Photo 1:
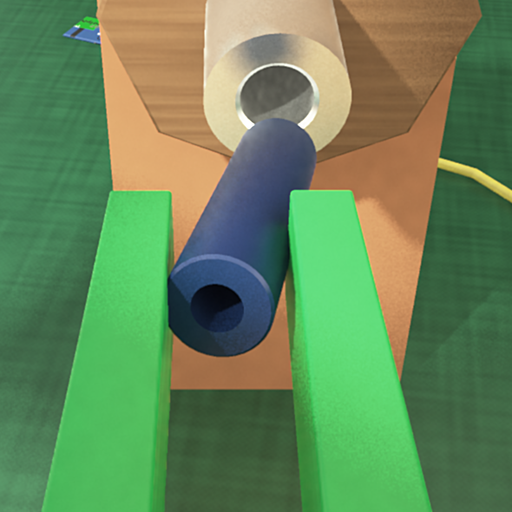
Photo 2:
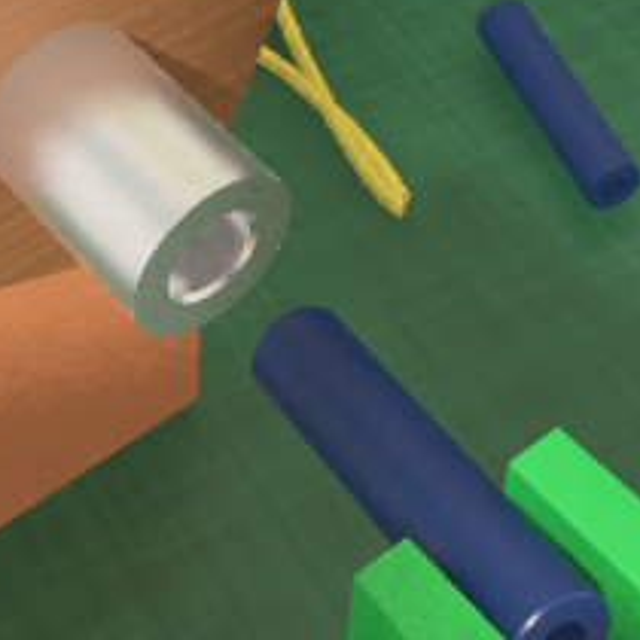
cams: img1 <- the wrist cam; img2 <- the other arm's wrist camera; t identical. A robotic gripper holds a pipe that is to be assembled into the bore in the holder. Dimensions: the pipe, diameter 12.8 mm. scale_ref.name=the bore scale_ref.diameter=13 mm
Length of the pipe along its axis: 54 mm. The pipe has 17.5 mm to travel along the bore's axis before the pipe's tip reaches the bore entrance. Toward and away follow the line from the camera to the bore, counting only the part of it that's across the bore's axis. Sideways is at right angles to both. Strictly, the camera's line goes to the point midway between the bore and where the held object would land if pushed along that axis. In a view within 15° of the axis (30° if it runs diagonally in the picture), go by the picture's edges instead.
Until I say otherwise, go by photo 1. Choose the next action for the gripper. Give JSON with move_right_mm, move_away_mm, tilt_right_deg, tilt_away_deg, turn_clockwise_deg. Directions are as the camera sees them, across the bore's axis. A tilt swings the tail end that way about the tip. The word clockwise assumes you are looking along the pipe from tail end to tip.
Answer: {"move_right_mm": 0.9, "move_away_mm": 0.1, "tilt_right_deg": 8, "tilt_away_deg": 16, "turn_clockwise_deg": 0}
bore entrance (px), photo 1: (277, 101)
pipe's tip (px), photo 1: (276, 156)
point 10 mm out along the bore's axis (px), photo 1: (280, 132)
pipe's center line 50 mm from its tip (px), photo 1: (222, 293)
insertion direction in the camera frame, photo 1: [0.00, -0.64, 0.77]
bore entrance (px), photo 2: (214, 257)
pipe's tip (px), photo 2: (298, 350)
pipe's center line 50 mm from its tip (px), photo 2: (539, 622)
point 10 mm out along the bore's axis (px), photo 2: (264, 307)
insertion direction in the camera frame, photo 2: [-0.60, -0.53, 0.60]
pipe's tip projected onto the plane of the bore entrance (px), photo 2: (208, 260)
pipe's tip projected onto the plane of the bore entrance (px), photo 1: (272, 101)

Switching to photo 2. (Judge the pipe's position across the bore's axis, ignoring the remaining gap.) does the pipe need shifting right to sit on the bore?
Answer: yes
